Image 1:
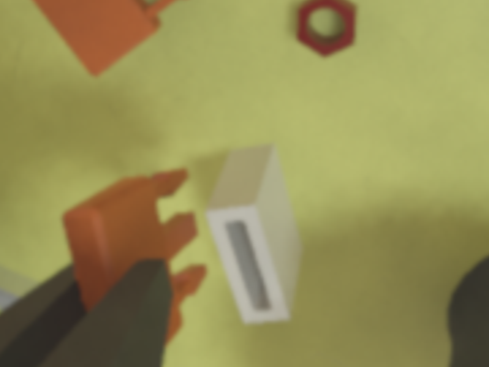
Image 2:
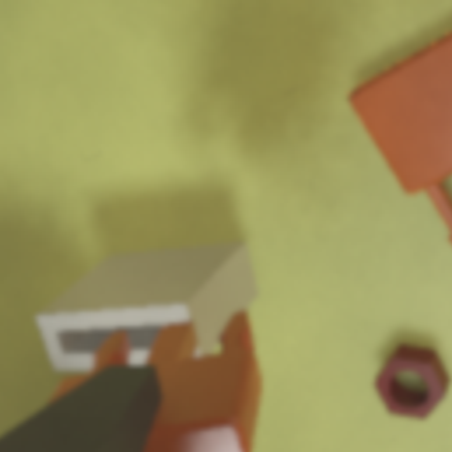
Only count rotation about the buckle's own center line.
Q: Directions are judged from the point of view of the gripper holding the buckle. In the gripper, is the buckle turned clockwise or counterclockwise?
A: Counterclockwise
